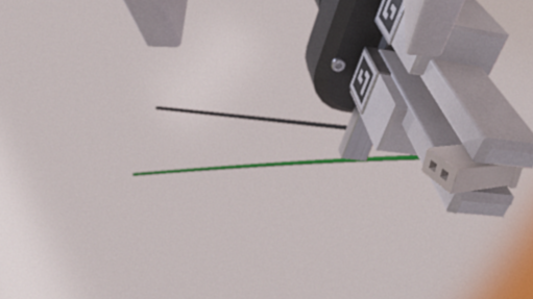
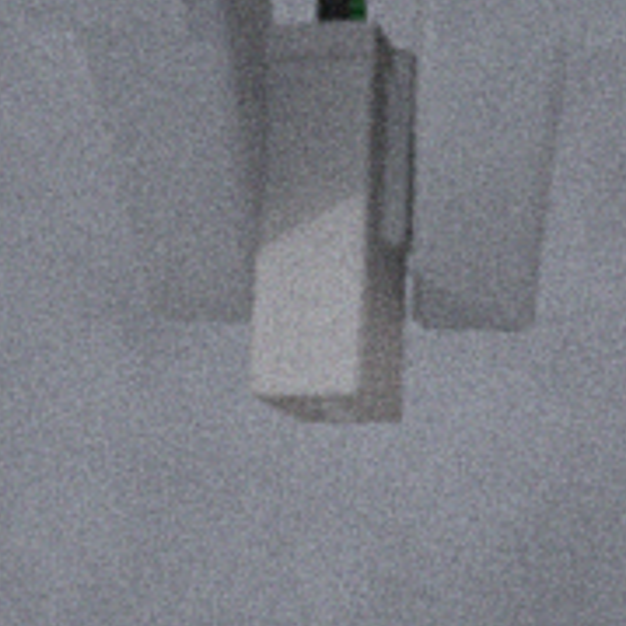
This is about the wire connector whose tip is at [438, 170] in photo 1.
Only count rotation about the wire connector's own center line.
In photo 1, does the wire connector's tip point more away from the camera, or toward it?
toward
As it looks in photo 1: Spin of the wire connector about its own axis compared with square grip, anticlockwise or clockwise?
anticlockwise
